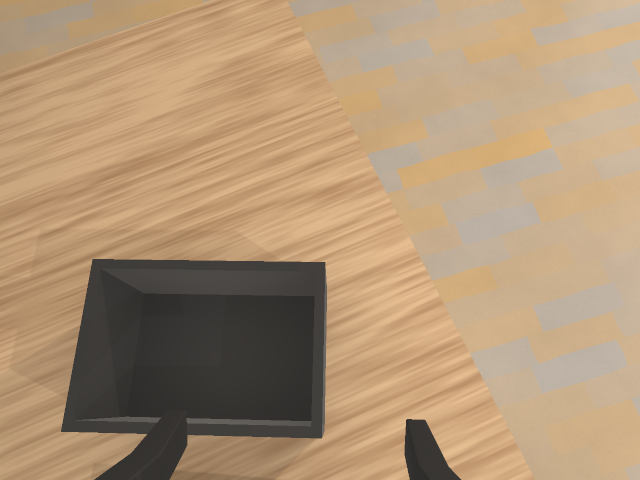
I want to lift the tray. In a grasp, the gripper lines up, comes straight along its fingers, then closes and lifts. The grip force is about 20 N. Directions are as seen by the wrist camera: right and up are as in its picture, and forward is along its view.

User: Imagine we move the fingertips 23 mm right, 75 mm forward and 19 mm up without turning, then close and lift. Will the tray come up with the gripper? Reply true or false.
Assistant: true
